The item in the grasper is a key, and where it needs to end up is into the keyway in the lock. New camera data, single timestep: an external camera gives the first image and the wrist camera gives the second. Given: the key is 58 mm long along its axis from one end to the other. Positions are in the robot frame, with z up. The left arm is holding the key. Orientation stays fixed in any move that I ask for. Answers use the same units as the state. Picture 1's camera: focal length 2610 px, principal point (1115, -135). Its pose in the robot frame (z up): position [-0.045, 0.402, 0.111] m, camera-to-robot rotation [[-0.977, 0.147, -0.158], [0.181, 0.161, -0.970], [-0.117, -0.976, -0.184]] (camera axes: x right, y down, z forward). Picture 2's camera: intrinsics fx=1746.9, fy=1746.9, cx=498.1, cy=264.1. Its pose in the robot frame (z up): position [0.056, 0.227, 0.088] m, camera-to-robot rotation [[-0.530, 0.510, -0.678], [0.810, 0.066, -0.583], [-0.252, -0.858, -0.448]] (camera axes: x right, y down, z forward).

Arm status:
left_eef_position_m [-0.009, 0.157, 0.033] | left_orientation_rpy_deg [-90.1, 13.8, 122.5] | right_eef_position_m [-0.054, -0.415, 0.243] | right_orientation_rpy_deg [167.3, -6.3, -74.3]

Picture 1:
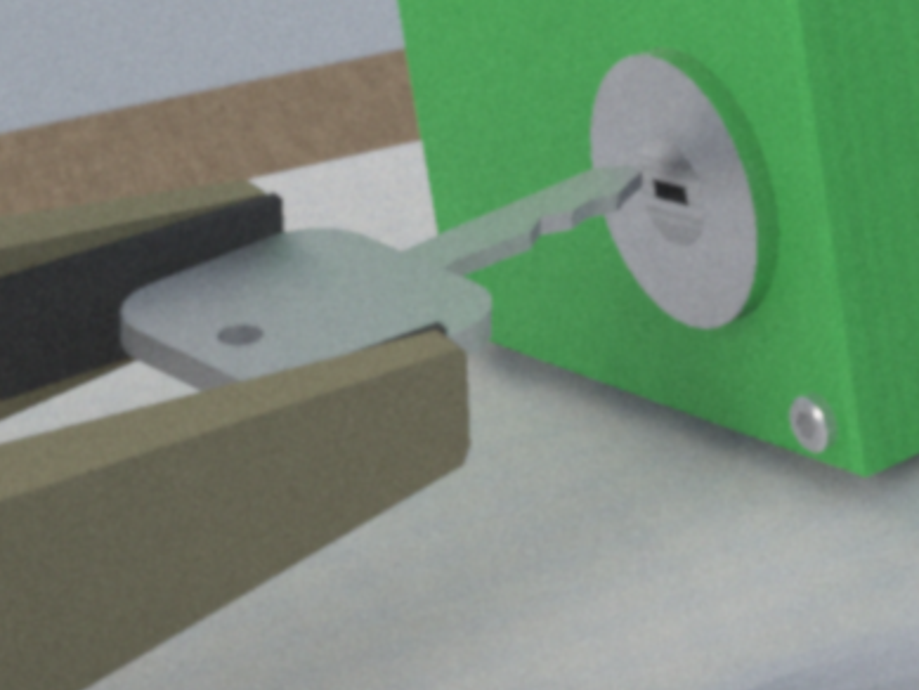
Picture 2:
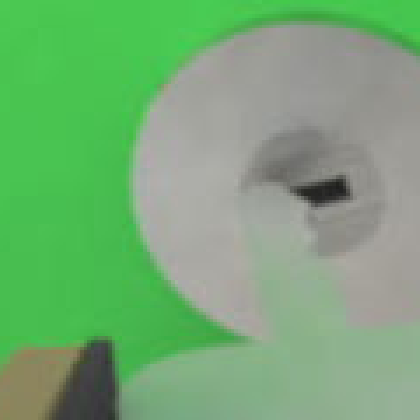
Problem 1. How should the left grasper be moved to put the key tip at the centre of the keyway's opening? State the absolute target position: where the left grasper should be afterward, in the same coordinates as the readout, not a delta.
[-0.012, 0.159, 0.031]

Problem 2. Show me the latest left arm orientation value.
[-90.1, 13.8, 122.5]

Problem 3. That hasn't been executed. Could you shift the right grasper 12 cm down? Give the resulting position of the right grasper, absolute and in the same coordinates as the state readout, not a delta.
[-0.054, -0.415, 0.123]
